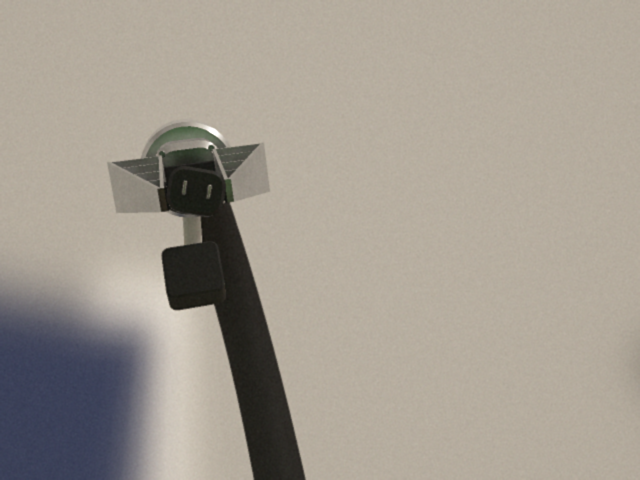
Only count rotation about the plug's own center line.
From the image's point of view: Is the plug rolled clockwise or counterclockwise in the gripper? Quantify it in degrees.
18° clockwise
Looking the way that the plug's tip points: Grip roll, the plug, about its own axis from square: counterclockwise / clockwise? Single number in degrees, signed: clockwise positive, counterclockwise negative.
-18
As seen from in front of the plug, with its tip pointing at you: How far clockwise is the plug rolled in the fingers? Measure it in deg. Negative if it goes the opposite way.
18
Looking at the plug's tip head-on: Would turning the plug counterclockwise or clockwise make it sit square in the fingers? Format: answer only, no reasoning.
counterclockwise
